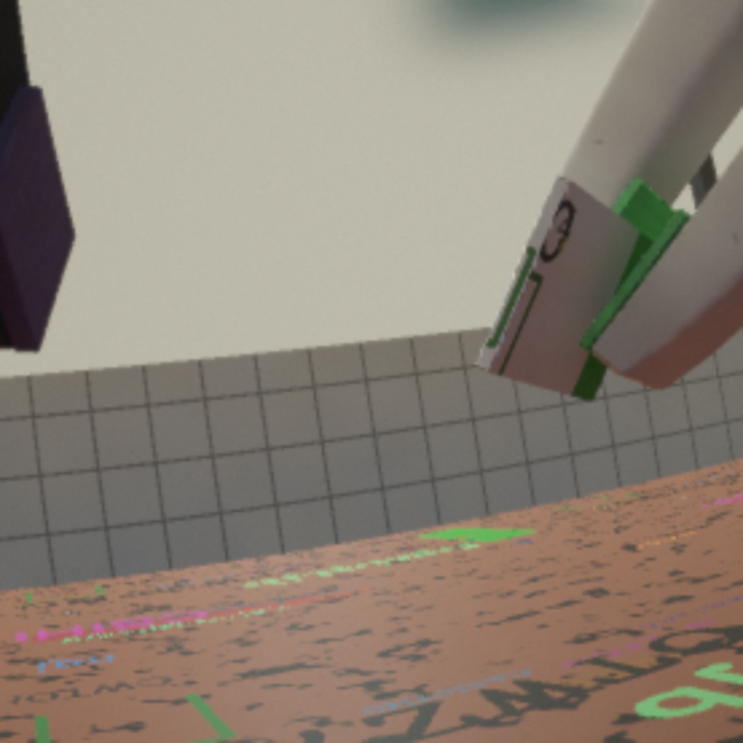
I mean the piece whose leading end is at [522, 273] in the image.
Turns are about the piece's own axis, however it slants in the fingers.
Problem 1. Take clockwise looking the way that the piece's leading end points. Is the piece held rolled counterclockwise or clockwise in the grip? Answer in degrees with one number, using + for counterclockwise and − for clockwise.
-15

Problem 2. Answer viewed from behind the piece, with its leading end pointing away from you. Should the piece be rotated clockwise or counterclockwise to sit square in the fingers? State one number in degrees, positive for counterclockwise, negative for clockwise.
15
